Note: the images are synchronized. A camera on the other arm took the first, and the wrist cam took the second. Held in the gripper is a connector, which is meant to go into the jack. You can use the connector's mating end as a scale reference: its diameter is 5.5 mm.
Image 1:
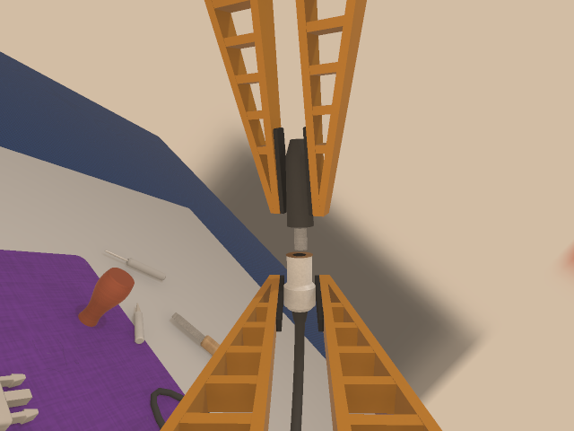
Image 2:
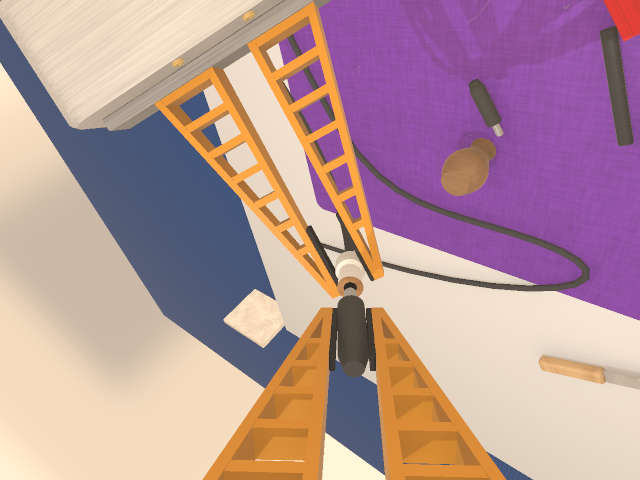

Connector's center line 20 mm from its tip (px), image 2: [351, 319]
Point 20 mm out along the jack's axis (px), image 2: [350, 314]
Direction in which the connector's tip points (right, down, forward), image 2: [0.03, -0.46, 0.89]
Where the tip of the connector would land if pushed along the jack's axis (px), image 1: [300, 254]
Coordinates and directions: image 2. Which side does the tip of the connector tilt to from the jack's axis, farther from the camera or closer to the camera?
Closer
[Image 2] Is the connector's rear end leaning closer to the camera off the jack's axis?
No
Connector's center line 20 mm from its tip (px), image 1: [300, 205]
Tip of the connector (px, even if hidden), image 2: [350, 291]
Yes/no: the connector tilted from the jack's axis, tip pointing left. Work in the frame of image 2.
Yes
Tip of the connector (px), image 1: [300, 251]
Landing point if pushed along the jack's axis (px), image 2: [350, 290]
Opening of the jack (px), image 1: [299, 254]
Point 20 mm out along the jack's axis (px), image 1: [299, 209]
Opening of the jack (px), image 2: [350, 287]
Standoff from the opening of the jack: 1.4 mm
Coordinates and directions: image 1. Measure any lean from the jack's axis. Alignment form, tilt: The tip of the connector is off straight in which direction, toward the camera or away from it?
The tip is off straight by 2° toward the camera.
